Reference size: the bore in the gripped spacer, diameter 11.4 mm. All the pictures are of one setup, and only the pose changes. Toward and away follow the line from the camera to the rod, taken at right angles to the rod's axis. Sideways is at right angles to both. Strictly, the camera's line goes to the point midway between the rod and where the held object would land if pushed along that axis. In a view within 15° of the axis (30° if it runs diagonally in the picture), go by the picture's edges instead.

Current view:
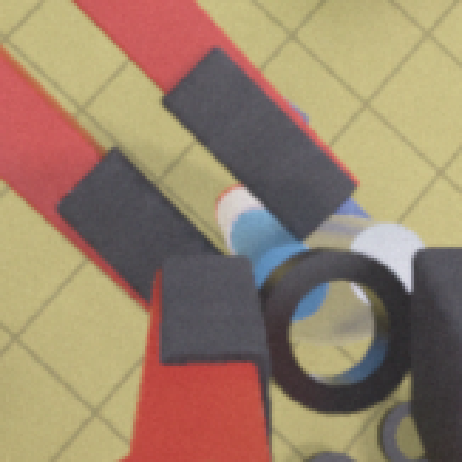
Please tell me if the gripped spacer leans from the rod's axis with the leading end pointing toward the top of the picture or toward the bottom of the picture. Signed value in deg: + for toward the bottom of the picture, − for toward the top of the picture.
0.8

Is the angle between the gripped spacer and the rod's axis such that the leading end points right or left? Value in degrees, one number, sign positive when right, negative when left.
-11.0
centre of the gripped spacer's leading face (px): (325, 325)
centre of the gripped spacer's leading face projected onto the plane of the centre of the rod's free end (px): (319, 317)
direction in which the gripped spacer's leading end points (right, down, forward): [-0.16, 0.00, 0.99]

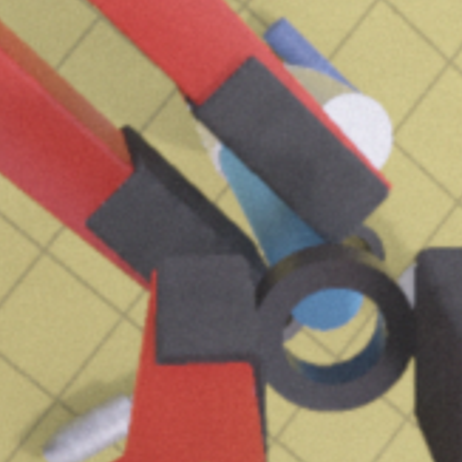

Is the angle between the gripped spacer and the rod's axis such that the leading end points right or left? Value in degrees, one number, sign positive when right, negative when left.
2.5
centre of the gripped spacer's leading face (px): (326, 318)
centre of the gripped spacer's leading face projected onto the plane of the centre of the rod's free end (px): (313, 294)
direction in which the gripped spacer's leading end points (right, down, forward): [-0.02, -0.25, 0.97]

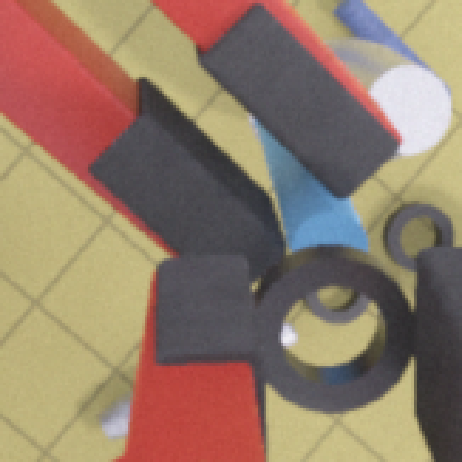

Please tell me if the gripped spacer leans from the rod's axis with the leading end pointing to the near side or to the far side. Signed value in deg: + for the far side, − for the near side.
1.5

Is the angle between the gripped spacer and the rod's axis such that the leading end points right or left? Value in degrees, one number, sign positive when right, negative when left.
-1.7
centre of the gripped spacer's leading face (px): (327, 318)
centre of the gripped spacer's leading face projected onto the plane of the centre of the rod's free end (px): (320, 298)
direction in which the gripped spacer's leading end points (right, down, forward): [0.00, -0.22, 0.97]

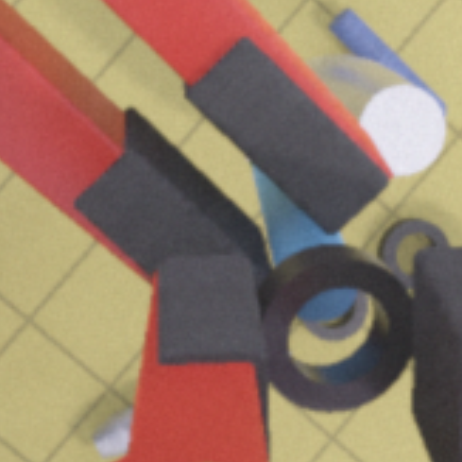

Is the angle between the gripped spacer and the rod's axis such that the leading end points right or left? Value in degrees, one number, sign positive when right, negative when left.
-10.3
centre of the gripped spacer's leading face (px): (324, 318)
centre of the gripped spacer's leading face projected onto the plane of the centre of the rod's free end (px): (321, 307)
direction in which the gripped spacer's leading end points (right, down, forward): [-0.17, -0.25, 0.95]

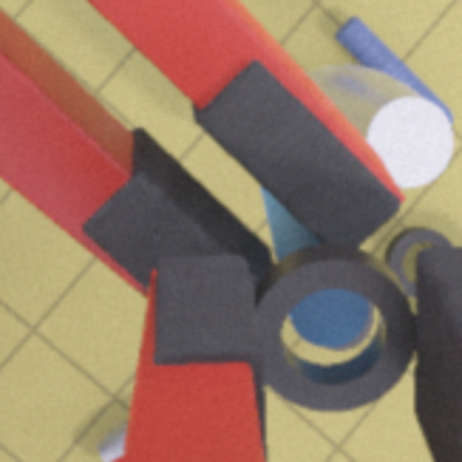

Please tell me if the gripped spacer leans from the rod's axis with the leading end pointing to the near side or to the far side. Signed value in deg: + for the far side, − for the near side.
-0.1

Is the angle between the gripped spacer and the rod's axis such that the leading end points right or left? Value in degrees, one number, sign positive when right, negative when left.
0.2
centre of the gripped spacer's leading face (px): (327, 317)
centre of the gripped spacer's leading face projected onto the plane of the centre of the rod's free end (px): (326, 314)
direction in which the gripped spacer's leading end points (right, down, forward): [0.02, -0.26, 0.97]

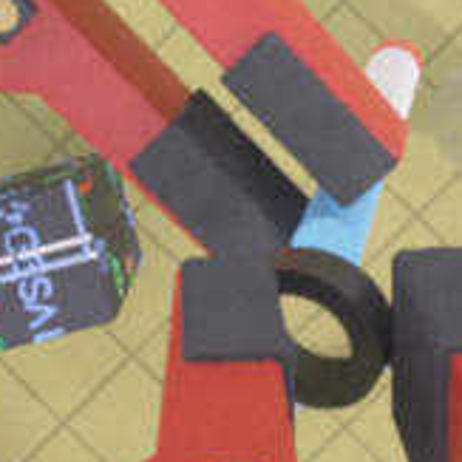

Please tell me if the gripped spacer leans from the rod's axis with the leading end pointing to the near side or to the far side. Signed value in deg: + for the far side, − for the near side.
-16.8

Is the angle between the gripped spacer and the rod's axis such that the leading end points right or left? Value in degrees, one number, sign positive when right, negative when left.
11.9
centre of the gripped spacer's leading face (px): (322, 314)
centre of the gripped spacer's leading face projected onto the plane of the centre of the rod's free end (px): (348, 237)
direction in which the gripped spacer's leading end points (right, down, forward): [0.51, -0.43, 0.75]
